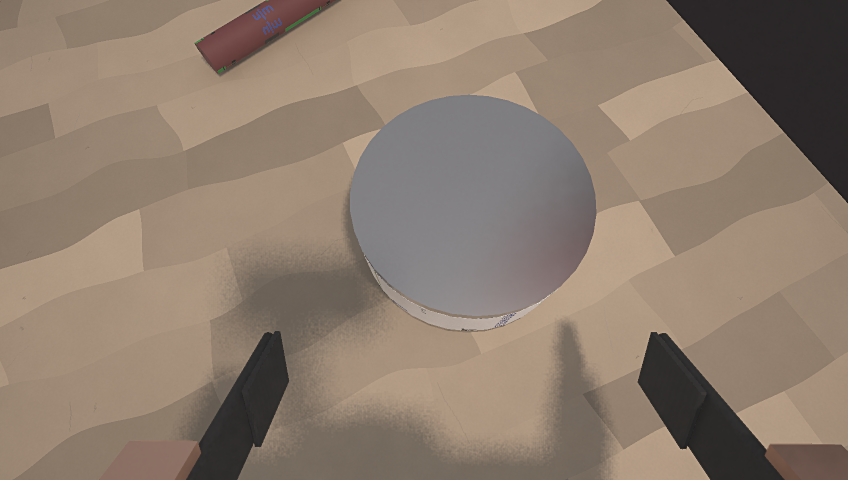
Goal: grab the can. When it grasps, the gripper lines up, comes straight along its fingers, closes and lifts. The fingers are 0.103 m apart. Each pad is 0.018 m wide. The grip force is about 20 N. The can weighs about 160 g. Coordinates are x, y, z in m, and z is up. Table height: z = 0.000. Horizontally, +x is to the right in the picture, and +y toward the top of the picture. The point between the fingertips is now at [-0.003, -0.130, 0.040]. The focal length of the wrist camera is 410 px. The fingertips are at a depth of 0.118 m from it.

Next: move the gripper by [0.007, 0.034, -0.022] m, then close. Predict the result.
It's held firmly, and lifts cleanly.

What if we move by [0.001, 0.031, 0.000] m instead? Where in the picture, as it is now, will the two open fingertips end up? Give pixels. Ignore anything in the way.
[299, 254] and [626, 254]
